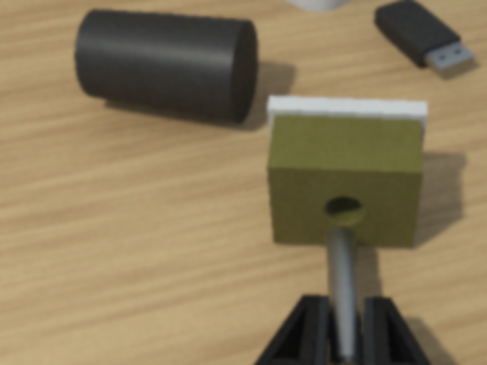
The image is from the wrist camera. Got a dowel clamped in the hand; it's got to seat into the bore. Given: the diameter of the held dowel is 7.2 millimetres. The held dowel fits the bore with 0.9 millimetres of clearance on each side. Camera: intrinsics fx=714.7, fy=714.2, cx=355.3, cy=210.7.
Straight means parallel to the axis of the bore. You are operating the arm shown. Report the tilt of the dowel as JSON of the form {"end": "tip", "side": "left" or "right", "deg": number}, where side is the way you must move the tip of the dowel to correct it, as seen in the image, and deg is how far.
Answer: {"end": "tip", "side": "right", "deg": 4}
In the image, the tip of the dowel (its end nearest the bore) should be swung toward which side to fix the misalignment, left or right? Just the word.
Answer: right
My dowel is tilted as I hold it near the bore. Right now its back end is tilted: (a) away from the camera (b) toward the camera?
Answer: b
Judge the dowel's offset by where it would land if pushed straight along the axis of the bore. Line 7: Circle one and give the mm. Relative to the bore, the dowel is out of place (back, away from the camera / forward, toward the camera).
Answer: Back, away from the camera, 3.4 mm
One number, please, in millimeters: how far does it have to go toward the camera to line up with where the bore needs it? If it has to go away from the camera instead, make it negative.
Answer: +3.4 mm
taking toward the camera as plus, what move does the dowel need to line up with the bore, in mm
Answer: +3.4 mm
